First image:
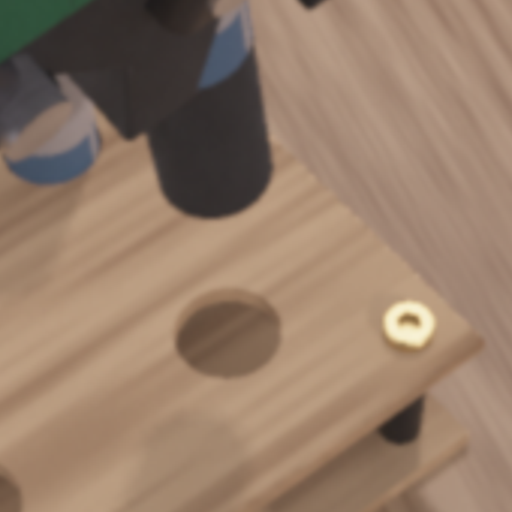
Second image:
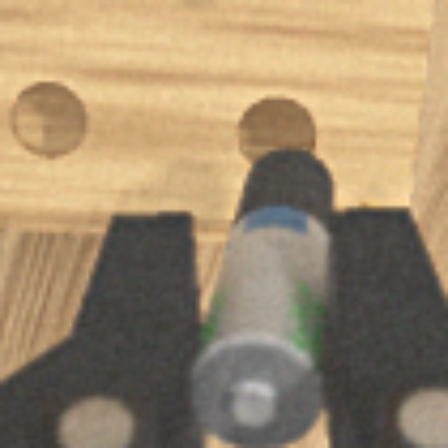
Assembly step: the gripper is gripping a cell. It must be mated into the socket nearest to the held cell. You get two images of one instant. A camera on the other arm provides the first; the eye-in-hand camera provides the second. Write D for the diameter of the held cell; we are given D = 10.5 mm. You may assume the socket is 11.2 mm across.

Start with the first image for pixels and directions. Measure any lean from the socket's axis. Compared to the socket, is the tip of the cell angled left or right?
Right.
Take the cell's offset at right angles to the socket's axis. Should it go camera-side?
Yes.
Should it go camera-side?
Yes.
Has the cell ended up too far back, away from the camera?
Yes
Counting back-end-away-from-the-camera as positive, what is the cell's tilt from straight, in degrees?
-3.3 degrees
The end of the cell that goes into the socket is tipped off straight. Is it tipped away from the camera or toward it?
away
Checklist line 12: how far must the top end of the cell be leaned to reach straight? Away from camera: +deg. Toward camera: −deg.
3.3°
